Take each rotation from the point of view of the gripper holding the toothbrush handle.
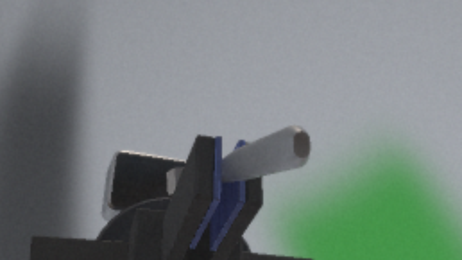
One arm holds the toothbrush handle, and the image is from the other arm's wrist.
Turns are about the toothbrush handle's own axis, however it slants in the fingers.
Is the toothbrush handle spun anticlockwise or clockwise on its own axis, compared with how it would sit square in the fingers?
clockwise
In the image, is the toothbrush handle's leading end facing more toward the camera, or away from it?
toward
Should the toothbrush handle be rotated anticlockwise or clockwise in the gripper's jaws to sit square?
anticlockwise
